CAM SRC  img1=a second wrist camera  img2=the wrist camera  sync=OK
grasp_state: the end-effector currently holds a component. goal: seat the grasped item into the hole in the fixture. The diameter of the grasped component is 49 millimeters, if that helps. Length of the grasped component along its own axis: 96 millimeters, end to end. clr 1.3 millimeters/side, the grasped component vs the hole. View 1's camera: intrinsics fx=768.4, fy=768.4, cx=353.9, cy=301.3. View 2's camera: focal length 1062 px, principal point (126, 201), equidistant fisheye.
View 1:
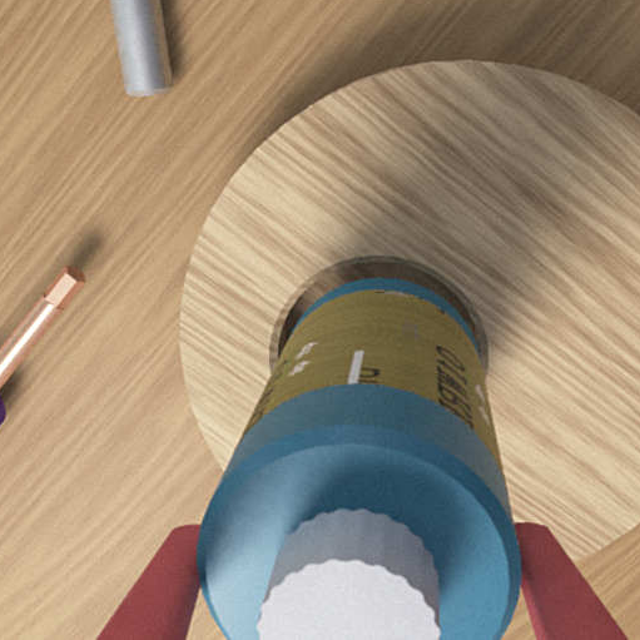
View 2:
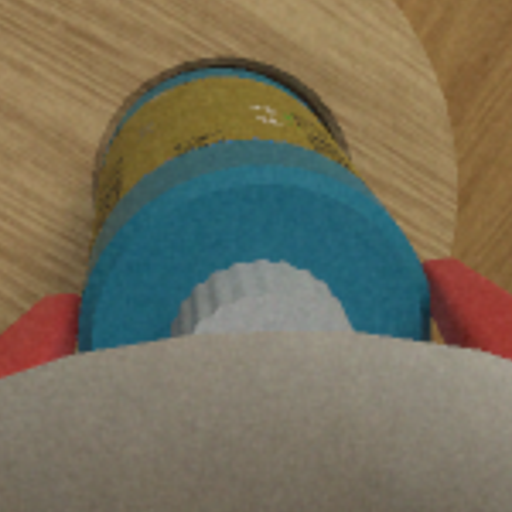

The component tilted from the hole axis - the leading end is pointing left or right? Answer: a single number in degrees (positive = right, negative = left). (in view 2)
-3

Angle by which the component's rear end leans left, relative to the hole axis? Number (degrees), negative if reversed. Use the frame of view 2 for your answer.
-3

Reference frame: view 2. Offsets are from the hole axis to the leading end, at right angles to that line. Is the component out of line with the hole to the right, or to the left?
left

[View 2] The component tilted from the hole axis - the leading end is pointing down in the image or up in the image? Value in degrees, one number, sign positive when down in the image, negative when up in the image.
-1

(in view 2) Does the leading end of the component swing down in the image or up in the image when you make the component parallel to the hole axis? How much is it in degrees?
Down, 1°

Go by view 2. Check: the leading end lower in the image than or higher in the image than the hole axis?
Higher

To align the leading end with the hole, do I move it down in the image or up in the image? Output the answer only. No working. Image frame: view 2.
Down

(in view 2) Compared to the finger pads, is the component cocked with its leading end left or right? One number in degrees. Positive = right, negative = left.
-5
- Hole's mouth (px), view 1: (378, 361)
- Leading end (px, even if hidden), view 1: (382, 369)
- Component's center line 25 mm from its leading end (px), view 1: (376, 411)
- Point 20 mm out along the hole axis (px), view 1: (377, 395)
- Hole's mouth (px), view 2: (223, 187)
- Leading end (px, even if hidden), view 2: (218, 182)
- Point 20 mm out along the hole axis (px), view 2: (226, 213)
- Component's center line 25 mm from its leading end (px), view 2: (227, 217)
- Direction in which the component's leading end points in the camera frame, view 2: [0.02, -0.28, 0.96]
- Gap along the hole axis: 0.0012 m
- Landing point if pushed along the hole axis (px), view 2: (217, 181)
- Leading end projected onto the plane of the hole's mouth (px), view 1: (382, 367)

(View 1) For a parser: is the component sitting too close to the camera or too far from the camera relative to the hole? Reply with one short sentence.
It is too far from the camera.
